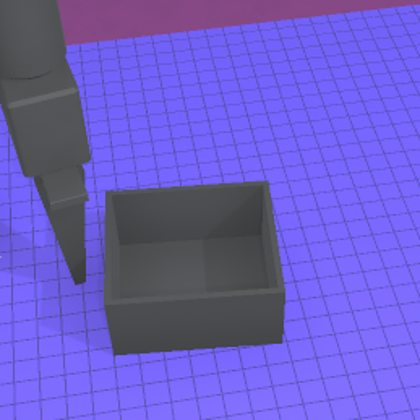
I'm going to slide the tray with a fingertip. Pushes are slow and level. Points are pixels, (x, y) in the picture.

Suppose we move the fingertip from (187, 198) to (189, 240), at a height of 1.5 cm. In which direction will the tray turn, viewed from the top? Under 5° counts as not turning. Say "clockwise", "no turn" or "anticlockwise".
no turn

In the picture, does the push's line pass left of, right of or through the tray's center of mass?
Through it

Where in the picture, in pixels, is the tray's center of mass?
(193, 272)
